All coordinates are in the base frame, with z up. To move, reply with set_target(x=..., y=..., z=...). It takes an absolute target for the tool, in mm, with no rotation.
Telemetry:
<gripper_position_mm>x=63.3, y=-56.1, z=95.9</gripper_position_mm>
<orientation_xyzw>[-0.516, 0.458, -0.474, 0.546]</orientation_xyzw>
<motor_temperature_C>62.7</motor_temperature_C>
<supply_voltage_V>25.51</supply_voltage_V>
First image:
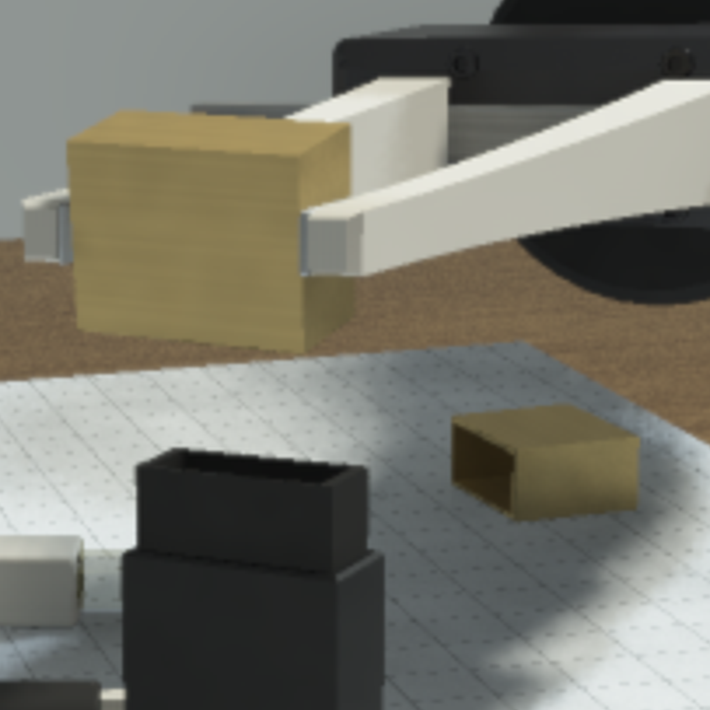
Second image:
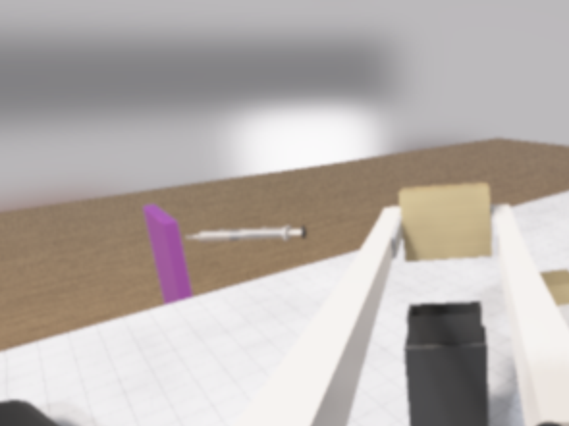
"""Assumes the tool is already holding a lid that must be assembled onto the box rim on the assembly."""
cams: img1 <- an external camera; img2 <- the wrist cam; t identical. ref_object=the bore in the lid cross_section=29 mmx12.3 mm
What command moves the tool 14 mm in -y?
set_target(x=63.3, y=-70.1, z=95.9)

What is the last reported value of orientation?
[-0.516, 0.458, -0.474, 0.546]
